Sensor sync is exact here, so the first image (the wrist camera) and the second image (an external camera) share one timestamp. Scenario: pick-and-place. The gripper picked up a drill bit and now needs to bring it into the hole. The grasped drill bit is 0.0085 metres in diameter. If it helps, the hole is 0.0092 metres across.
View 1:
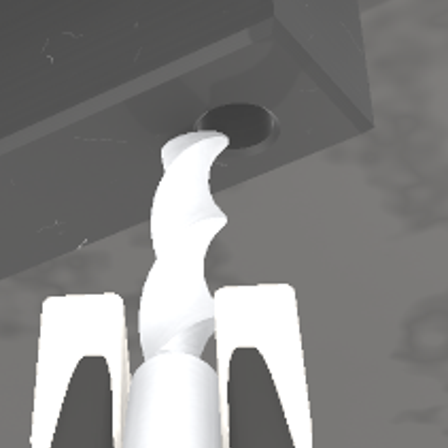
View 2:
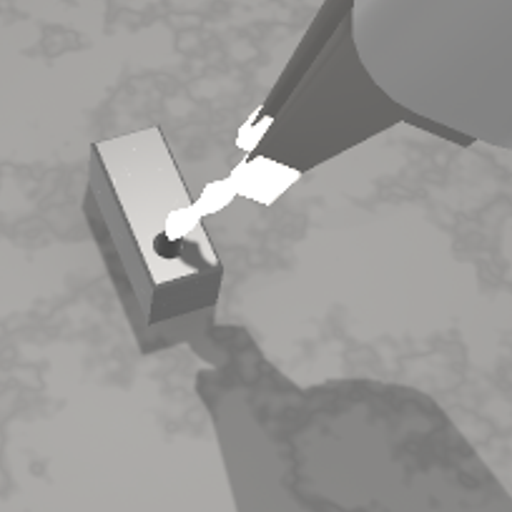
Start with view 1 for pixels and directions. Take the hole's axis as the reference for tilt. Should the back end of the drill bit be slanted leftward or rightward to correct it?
It should be slanted rightward.
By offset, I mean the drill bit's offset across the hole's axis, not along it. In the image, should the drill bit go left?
No
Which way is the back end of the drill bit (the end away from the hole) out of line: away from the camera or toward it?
Toward it
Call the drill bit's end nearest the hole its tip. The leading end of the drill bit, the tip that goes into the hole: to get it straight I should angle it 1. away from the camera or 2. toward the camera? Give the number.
2
